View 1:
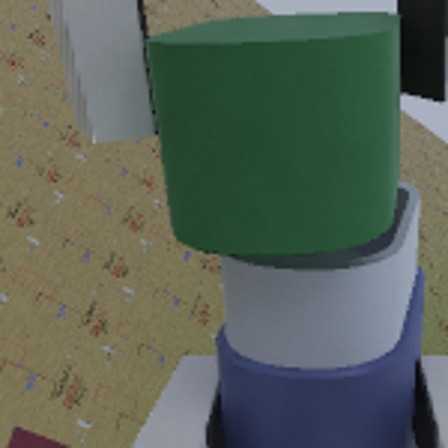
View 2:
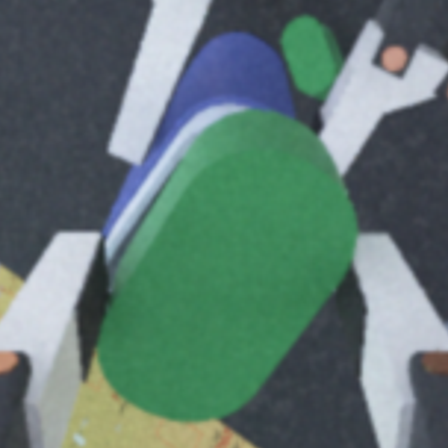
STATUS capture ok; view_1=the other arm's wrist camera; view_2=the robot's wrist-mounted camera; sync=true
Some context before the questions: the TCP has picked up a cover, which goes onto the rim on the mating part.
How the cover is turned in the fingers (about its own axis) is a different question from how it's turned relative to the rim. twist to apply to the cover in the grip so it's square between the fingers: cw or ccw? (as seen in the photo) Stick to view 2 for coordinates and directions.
ccw
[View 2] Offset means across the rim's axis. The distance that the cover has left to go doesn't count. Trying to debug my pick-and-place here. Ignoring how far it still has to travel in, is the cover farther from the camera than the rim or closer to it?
Closer
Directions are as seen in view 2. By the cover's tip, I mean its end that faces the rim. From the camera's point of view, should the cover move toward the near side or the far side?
Toward the far side.
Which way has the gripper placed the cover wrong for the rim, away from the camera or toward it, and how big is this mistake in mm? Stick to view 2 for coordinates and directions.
Toward the camera, 2.0 mm.
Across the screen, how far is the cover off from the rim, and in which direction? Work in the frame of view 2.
5.3 mm to the right
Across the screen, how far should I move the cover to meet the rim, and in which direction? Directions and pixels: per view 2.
5.3 mm to the left
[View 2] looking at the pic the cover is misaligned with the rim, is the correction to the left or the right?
to the left
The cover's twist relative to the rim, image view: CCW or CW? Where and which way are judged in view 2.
CCW
